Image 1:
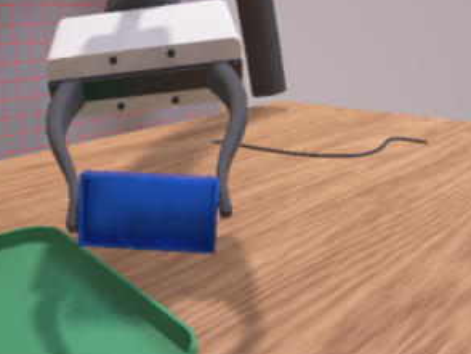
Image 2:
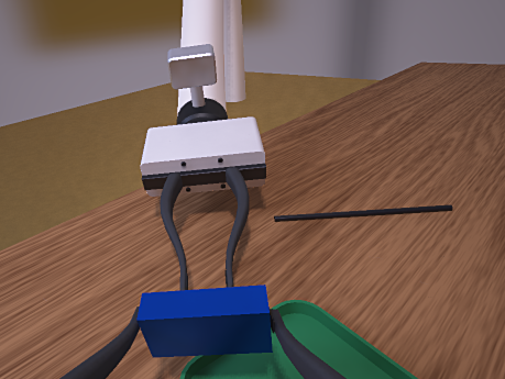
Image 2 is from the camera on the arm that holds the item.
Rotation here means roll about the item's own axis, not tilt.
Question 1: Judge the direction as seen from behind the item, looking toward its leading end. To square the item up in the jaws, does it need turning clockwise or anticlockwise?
Clockwise
